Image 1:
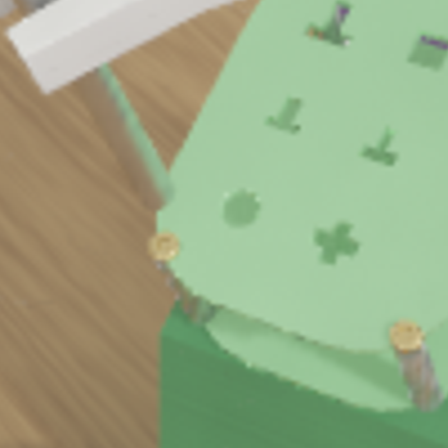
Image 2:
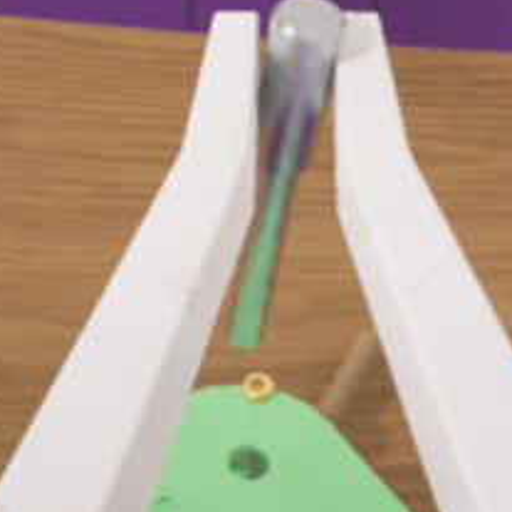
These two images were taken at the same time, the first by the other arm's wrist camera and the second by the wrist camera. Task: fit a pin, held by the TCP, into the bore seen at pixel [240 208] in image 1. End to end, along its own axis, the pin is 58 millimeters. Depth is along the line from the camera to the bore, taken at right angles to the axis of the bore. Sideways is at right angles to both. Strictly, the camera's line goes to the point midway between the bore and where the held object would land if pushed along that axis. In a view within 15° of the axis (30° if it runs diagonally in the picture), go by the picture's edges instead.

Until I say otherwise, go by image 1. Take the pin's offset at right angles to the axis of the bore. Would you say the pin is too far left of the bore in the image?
Yes
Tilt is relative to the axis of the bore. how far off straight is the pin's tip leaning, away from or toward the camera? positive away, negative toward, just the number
-9°
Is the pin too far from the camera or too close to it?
Too close to the camera, by 1.5 mm.
